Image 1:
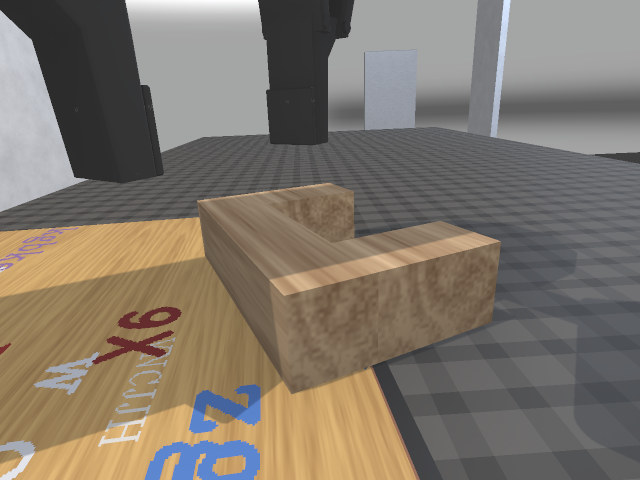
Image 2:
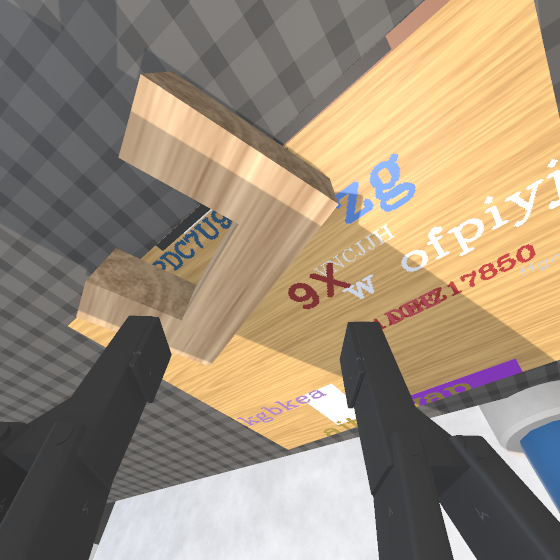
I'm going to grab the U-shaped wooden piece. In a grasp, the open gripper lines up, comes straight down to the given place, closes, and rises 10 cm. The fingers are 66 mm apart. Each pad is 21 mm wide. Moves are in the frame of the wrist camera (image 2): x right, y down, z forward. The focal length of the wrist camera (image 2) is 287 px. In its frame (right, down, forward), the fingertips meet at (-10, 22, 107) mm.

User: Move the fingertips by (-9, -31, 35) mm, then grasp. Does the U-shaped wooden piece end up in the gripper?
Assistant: Yes

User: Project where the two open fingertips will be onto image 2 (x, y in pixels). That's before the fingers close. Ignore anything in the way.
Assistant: (177, 259) and (309, 262)

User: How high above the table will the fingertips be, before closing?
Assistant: 8 mm
